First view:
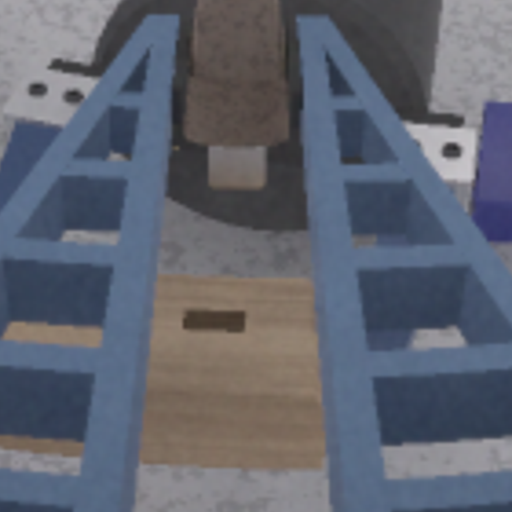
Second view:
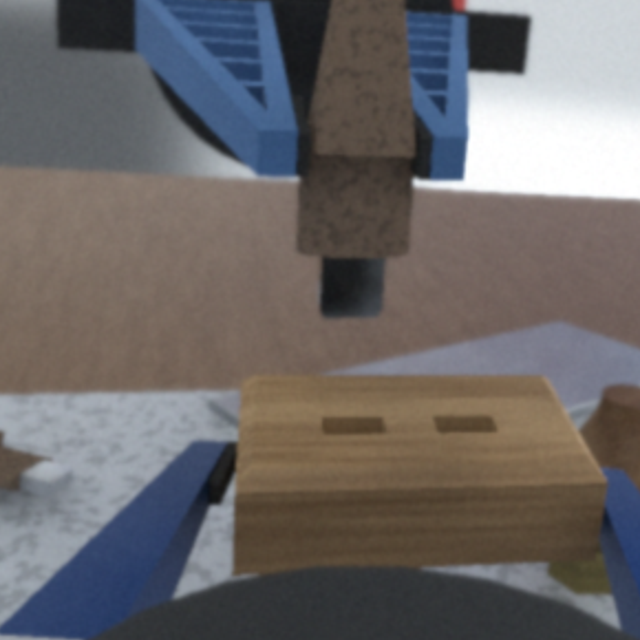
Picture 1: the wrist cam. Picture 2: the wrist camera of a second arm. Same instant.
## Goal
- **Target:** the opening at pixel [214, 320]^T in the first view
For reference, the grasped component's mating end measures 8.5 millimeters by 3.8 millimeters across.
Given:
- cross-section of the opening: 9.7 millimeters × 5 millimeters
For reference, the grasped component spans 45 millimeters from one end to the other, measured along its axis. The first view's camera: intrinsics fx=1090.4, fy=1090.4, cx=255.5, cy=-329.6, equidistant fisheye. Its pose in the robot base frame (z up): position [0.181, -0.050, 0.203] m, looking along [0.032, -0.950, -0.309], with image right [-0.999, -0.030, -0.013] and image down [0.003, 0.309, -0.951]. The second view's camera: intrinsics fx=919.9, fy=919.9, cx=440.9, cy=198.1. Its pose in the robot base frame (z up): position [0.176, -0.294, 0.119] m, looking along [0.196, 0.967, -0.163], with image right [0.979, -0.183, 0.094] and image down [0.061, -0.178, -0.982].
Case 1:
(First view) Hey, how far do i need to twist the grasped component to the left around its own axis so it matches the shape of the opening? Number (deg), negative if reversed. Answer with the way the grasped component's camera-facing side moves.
2
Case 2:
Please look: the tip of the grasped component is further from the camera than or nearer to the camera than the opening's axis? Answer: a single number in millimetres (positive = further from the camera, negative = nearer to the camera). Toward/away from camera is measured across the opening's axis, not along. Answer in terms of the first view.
8.2
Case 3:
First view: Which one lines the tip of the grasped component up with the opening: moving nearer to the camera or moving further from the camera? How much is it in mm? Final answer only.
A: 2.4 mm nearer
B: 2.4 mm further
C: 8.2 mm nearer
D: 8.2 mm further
C
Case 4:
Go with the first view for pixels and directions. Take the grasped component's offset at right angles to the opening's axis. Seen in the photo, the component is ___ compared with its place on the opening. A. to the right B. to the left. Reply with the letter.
A
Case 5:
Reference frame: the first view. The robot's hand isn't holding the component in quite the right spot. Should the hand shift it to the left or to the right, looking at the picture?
It should shift it to the left.
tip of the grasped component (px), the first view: x=236, y=181
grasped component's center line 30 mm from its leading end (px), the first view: x=238, y=18
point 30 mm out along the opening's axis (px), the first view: x=214, y=175
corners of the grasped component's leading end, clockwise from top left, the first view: x=212, y=174, x=259, y=175, x=260, y=188, x=212, y=187
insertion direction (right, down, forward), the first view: [-0.02, 0.98, 0.18]
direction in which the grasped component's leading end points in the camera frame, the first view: [-0.02, 0.97, 0.23]
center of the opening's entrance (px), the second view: x=353, y=425
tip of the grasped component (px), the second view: x=348, y=313
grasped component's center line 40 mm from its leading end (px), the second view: x=367, y=19
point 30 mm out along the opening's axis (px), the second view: x=367, y=243
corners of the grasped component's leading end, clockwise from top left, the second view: x=321, y=309, x=373, y=309, x=376, y=318, x=323, y=318
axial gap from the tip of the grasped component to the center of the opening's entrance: 22.7 mm
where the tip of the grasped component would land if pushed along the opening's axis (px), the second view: x=339, y=456
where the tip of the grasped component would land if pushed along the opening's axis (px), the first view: x=235, y=286
